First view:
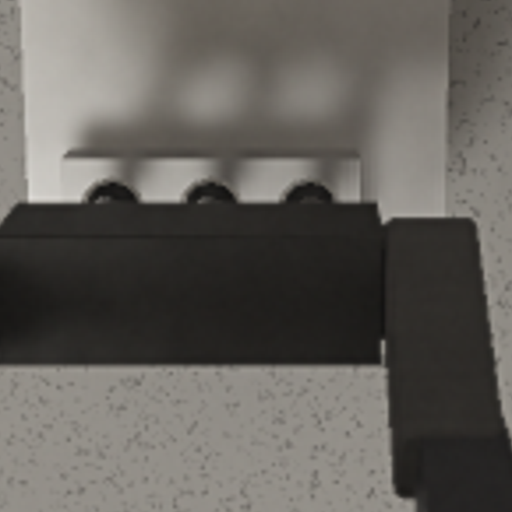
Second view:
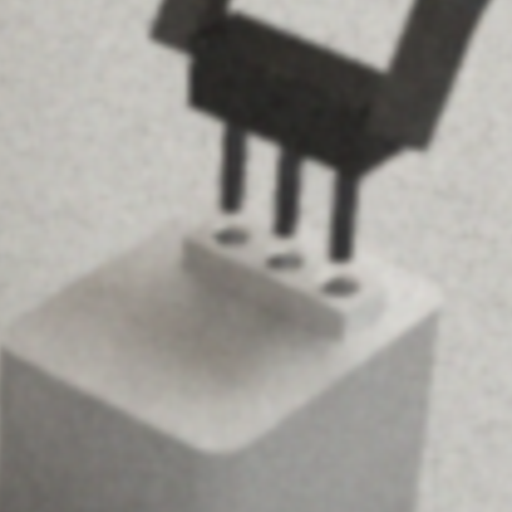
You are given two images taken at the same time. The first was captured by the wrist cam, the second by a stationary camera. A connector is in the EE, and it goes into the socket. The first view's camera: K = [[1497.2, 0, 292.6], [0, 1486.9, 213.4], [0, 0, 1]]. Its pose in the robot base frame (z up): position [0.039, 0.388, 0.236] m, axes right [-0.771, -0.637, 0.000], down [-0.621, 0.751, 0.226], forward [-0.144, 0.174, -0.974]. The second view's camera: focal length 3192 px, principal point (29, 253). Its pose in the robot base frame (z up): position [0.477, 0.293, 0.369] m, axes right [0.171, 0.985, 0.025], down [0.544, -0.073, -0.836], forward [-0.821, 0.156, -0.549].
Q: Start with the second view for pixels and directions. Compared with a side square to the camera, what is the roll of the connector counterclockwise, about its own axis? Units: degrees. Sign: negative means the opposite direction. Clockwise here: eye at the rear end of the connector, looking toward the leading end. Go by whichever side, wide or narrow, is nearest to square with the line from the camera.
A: -34.3
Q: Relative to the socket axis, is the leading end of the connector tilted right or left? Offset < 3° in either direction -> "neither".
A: neither
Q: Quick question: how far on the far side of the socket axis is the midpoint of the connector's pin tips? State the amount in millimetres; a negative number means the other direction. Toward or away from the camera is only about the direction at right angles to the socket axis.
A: -0.3
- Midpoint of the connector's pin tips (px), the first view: (208, 216)
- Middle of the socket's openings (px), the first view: (211, 209)
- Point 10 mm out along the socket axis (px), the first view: (206, 228)
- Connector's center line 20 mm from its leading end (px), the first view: (198, 259)
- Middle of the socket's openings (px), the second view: (284, 259)
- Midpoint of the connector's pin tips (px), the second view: (284, 232)
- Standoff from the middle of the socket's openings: 6.0 mm
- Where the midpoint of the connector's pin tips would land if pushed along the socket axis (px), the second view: (282, 260)
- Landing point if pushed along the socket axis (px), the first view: (211, 205)
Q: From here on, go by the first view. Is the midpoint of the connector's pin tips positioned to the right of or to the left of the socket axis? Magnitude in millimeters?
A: 0.1 mm right
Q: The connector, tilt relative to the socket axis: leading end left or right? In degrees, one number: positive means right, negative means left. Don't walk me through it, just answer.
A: -0.1
